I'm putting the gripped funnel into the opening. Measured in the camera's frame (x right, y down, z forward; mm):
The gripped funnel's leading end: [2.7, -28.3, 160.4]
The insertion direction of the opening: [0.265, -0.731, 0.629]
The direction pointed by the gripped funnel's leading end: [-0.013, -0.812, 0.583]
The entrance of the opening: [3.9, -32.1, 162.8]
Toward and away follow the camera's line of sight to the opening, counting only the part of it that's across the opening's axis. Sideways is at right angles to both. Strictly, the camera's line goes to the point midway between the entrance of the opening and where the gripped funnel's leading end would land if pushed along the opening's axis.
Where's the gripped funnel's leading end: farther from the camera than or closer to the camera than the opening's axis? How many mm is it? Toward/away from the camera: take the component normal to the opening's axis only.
farther, 0.6 mm
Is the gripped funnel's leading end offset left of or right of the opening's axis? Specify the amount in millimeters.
right, 0.2 mm
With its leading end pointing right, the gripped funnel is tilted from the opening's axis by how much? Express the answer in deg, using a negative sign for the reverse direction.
-17
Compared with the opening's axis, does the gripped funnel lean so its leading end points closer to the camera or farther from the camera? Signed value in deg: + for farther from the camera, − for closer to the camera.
0
